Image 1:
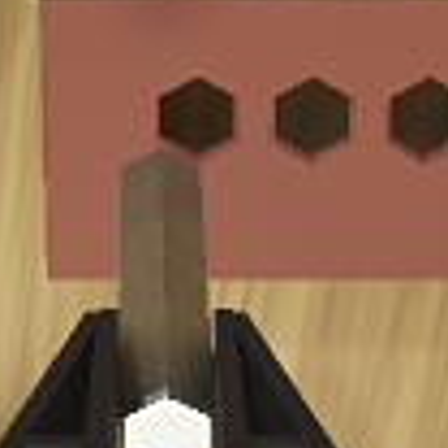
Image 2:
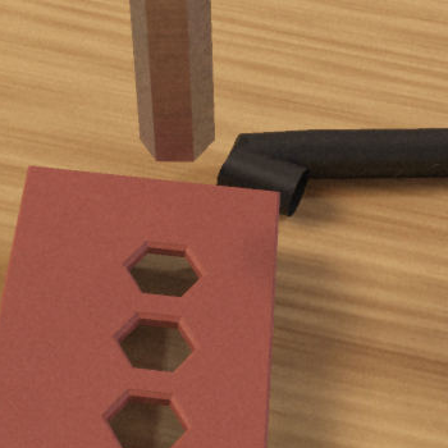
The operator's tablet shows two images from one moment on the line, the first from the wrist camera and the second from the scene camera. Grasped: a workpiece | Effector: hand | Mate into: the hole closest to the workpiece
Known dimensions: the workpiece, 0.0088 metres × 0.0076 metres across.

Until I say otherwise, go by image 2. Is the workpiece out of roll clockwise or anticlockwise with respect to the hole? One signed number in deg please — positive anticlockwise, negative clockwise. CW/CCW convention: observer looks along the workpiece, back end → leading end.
0

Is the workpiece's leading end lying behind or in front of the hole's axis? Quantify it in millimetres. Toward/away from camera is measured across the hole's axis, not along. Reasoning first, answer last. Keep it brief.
Image 2: leading end at (177, 143), hole at (164, 268)
Image 1: leading end at (160, 183), hole at (197, 119)
Let g be the gap along the axis, d the offset away from image 2's camera, and s the offset to the right in image 2
s ≈ -0.2 mm
In image 2 it looks 14.8 mm out along the axis: 0.71 g + 0.7 d = 14.8
In image 1 it looks -3.9 mm across the axis (right is positive): -1.0 d + 0.05 s = -3.9
Solving: g = 17.0 mm, d = 3.9 mm
Answer: behind, 3.9 mm

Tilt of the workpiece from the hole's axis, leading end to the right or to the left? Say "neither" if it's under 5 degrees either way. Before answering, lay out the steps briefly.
Leading end at (177, 143)
10 mm back along its center line: (173, 75)
If it were straight, that would be at (185, 74)
The difference has a component of 11.4 px to the left
At about 8.89 px/mm, that's 11.4 / 8.89 = 1.3 mm
Its back end leans asin(1.3 / 10) = 7° that way, so its leading end points to the right
Answer: right

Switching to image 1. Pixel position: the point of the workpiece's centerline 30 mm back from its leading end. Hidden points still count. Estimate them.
(165, 372)

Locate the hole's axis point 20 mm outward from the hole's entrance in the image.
(201, 195)

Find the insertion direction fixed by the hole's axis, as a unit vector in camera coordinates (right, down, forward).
[0.00, -0.36, 0.93]

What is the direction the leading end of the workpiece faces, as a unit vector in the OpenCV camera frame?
[-0.02, -0.48, 0.88]

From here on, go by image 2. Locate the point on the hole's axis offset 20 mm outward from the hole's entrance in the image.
(179, 144)

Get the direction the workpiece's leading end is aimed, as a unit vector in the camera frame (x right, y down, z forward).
[0.10, 0.66, 0.75]

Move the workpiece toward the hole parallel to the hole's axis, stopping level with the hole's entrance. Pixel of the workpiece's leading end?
(165, 246)

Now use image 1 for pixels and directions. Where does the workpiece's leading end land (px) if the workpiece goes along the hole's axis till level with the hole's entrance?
(161, 121)

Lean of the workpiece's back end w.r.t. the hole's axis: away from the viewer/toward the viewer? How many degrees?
away, 7 degrees
